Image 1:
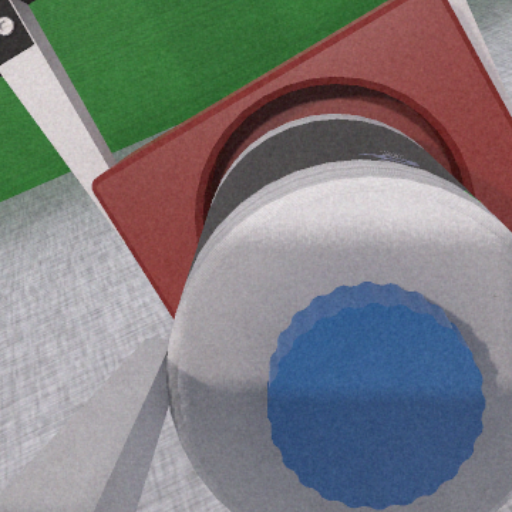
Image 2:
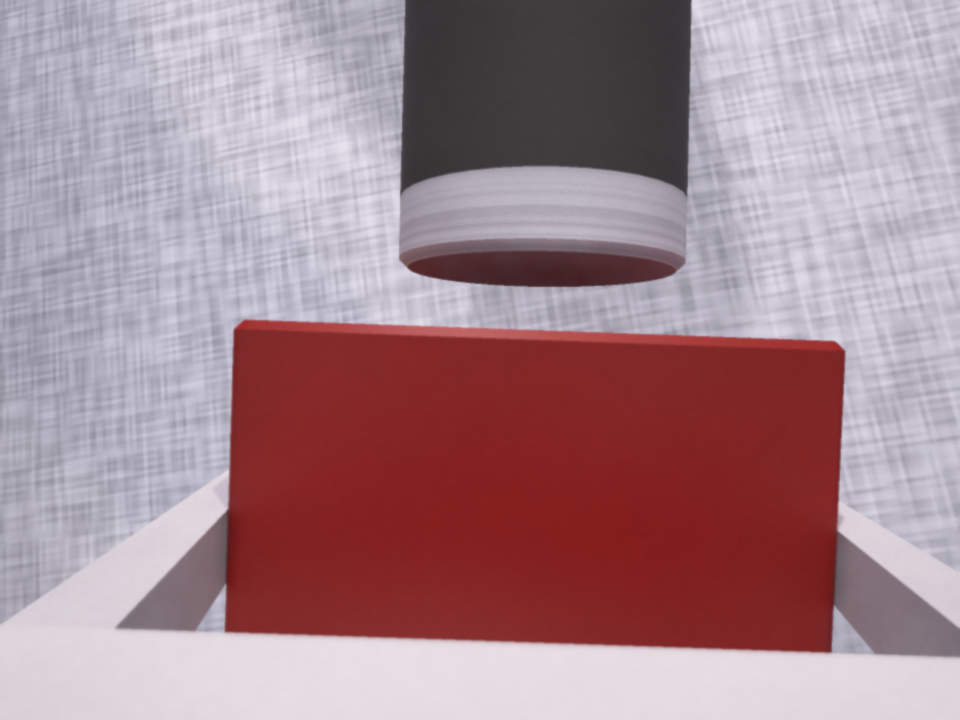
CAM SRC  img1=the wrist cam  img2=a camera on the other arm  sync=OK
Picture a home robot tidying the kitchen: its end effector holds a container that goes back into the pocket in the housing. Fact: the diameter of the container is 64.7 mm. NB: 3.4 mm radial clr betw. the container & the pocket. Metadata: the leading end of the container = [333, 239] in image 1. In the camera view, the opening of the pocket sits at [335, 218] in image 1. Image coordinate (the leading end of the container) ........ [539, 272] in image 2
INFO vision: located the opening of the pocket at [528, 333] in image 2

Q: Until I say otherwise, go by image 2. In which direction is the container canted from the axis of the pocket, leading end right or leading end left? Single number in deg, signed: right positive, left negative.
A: 1

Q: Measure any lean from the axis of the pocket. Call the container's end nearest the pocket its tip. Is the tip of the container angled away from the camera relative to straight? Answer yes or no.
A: no

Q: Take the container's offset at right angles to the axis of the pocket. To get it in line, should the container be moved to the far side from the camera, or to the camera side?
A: To the camera side, 2 mm.

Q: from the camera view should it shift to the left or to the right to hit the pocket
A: to the left

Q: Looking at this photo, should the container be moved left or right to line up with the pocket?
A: It should be moved left.
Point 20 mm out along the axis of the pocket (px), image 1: [338, 232]
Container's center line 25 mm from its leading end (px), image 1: [339, 263]
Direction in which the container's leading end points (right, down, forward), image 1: [-0.04, -0.21, 0.98]
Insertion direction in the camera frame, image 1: [-0.01, -0.18, 0.98]
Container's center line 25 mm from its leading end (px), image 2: [542, 163]
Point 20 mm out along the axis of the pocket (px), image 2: [531, 245]
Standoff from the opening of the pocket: 14 mm
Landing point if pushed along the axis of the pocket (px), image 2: [537, 334]
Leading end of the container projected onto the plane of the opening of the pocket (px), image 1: [332, 229]
